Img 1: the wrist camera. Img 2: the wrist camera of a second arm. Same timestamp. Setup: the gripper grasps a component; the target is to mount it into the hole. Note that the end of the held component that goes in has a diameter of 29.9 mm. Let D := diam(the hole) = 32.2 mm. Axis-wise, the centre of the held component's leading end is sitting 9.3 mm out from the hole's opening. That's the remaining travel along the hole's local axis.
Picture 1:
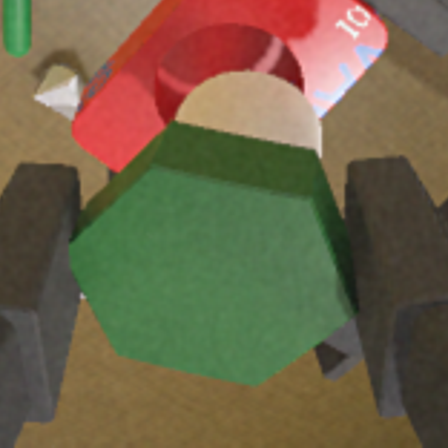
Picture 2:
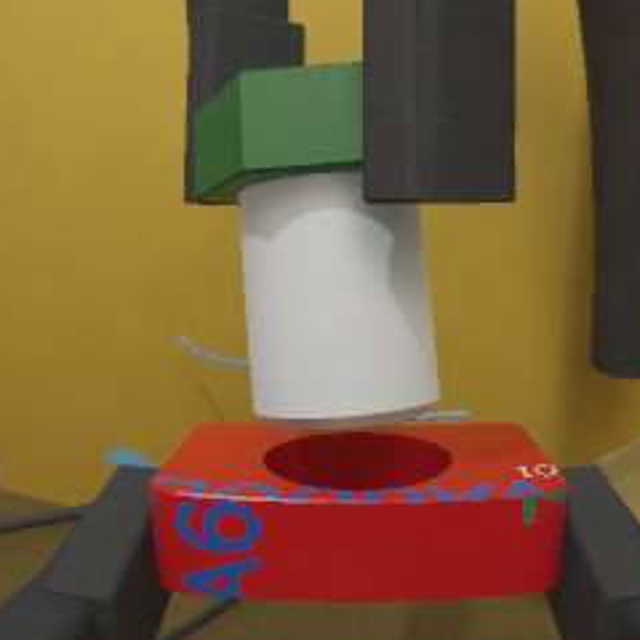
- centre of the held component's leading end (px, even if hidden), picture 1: (248, 132)
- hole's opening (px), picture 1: (229, 92)
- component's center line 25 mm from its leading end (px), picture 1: (232, 194)
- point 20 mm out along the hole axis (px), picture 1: (232, 136)
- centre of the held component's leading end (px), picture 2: (348, 416)
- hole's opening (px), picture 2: (357, 458)
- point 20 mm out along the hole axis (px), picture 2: (357, 347)
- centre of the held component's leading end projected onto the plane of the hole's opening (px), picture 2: (348, 470)
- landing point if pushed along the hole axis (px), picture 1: (246, 112)
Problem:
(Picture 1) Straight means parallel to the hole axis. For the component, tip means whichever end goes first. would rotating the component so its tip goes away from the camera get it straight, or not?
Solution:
no
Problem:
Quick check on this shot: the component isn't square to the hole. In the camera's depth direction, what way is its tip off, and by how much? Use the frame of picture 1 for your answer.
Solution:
Away from the camera, 2°
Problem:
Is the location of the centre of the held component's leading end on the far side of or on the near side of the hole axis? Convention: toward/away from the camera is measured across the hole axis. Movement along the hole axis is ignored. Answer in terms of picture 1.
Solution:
far side
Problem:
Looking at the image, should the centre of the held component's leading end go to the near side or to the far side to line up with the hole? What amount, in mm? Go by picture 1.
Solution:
5 mm to the near side
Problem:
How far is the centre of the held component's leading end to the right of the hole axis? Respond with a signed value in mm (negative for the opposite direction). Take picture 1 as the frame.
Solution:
3
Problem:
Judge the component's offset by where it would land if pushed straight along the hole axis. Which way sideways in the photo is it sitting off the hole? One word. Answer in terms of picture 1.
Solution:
right
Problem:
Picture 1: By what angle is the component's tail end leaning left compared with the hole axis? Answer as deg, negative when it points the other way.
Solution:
9
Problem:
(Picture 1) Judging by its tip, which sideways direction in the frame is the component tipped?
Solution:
Right
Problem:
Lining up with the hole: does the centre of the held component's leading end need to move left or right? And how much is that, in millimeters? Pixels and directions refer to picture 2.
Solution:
2 mm right
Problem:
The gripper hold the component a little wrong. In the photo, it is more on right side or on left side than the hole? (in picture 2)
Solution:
Left side
